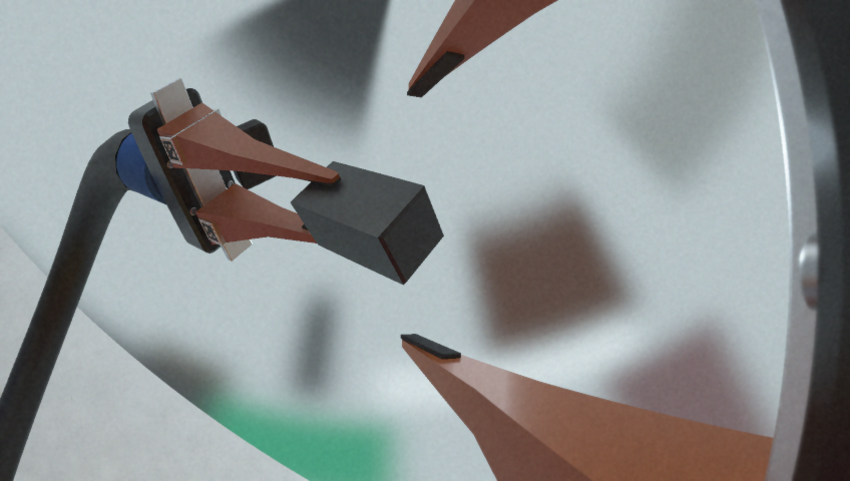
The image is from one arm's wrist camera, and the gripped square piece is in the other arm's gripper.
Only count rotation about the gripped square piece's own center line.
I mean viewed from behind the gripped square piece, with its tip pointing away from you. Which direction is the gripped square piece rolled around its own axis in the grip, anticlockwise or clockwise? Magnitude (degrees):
Clockwise, 11°
